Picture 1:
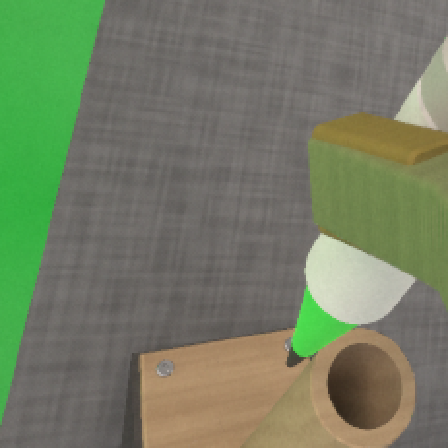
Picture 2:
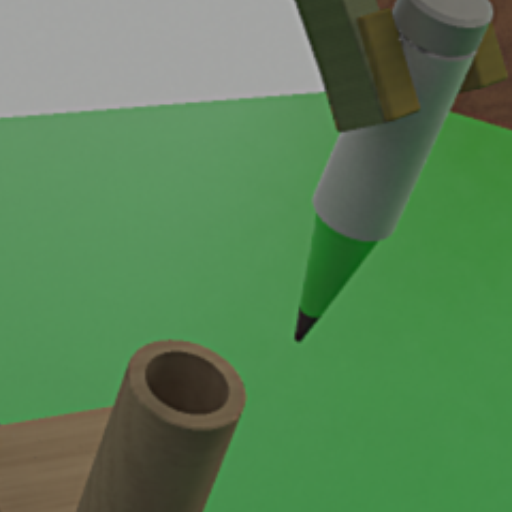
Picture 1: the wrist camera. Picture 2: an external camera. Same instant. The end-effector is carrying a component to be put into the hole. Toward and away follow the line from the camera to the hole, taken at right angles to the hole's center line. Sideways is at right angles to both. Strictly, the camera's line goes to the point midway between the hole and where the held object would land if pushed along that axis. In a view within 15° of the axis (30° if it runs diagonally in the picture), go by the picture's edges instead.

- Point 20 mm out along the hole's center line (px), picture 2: (213, 312)

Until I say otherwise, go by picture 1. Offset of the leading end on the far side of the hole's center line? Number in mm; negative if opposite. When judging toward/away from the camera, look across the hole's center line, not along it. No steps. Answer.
-15.5
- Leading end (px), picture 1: (290, 362)
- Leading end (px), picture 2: (297, 339)
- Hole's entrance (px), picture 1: (365, 384)
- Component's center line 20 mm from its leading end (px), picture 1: (325, 314)

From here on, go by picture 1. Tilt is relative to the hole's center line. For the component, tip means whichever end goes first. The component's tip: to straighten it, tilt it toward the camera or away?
Toward, by 3°.

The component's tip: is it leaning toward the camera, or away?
away
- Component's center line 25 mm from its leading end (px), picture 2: (338, 248)
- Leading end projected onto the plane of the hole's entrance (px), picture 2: (281, 379)
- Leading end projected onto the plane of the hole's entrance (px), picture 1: (269, 389)
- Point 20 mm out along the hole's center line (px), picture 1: (406, 340)
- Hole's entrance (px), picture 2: (187, 382)
